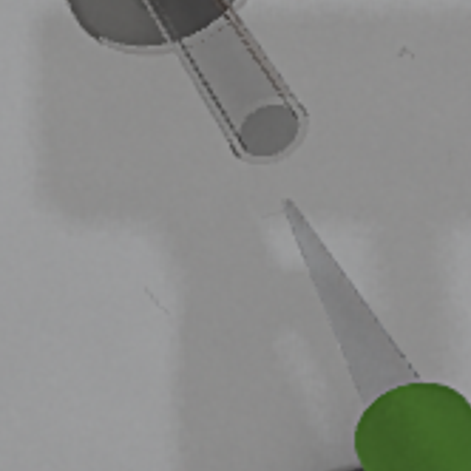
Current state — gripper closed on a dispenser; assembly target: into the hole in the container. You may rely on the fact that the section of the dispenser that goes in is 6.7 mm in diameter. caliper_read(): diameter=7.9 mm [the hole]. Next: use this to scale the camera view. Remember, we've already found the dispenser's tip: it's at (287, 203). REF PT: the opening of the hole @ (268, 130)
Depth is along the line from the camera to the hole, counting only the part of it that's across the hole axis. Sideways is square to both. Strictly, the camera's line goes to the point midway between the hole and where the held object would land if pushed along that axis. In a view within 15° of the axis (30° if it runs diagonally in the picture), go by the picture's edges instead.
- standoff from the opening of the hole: 11.3 mm
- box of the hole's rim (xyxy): [238, 104, 298, 156]

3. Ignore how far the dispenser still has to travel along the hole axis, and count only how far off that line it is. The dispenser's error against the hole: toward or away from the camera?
Away

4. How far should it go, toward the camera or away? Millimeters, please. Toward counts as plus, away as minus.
+1.2 mm
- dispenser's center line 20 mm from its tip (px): (341, 300)
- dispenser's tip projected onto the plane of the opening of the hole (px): (253, 148)
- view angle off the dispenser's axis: 35°

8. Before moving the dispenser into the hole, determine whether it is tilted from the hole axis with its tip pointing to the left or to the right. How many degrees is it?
1° right

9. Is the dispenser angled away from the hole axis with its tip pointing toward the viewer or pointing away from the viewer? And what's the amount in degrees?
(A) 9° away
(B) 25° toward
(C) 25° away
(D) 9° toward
A

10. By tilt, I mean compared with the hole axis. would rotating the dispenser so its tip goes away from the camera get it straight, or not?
no
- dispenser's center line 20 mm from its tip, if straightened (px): (357, 317)

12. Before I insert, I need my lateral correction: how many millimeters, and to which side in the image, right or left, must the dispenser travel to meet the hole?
2.8 mm, right
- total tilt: 9°
